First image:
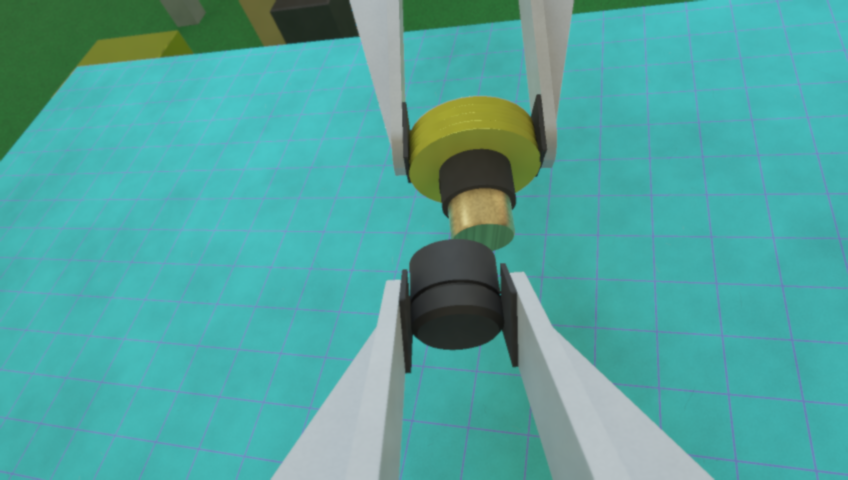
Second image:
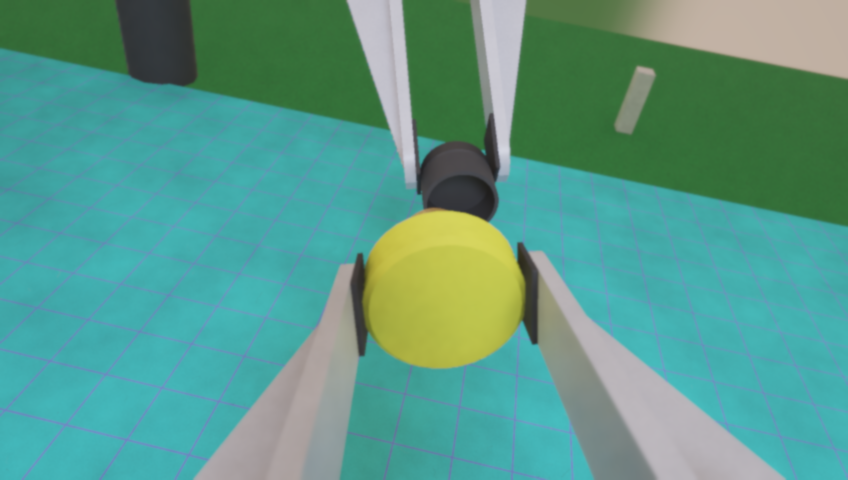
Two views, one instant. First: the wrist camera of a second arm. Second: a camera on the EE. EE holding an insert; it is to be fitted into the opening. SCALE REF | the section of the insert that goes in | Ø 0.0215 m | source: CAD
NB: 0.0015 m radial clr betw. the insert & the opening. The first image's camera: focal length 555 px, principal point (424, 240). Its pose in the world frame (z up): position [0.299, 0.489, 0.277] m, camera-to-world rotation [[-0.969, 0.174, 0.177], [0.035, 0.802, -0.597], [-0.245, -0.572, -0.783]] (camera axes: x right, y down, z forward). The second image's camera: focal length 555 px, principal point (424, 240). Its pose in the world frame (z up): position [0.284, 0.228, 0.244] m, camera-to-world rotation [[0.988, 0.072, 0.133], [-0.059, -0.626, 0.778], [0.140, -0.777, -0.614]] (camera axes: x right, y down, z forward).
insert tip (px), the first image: (483, 239)
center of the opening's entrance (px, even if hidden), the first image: (452, 264)
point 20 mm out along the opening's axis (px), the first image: (448, 214)
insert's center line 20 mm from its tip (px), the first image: (477, 189)
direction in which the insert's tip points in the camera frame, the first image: [0.06, 0.88, -0.47]
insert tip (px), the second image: (433, 234)
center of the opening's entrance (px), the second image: (461, 204)
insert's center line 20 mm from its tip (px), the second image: (438, 265)
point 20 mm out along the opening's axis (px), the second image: (468, 237)
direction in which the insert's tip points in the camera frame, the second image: [-0.07, -0.51, 0.86]
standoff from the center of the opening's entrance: 12 mm
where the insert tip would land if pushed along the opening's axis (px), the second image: (430, 215)
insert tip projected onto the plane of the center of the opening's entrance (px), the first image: (487, 268)

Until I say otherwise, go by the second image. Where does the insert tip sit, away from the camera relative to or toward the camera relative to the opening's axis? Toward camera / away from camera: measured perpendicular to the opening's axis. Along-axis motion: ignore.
away

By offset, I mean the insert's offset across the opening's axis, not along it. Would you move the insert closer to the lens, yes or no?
Yes

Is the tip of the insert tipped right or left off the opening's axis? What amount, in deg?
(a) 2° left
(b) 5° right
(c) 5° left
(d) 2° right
a

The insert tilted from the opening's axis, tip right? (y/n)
no

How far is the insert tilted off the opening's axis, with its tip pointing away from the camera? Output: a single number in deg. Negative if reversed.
+7

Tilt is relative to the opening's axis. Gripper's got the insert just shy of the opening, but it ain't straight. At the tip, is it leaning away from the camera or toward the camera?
Away

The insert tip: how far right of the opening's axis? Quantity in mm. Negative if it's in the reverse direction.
-11

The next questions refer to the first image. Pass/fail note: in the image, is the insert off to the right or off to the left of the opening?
Off to the right

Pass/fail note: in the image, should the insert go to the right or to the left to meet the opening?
To the left
